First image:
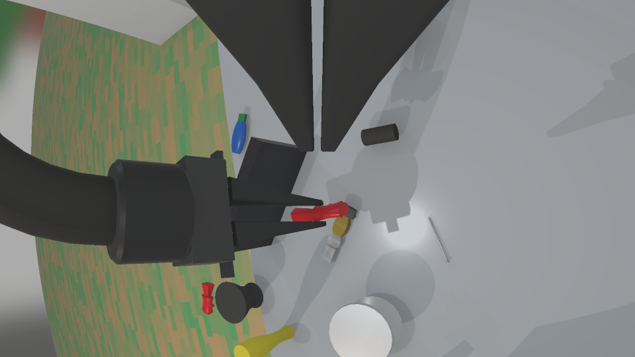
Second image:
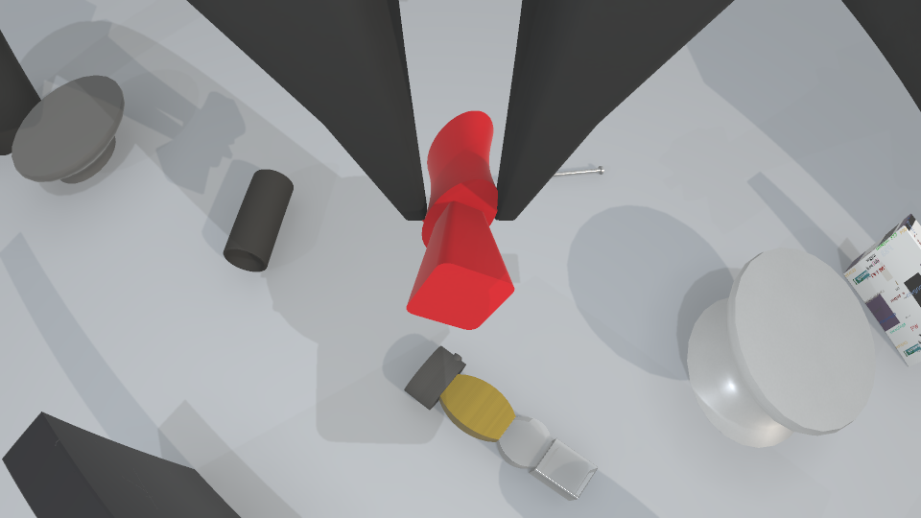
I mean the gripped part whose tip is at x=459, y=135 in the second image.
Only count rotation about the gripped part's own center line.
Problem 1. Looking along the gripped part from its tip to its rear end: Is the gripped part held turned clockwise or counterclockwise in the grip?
Counterclockwise

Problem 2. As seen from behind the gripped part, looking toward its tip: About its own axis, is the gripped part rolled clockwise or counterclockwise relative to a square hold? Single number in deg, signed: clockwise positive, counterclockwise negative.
28

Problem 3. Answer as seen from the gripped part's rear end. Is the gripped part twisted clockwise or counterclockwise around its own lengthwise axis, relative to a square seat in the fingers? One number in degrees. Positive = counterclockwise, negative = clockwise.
-28
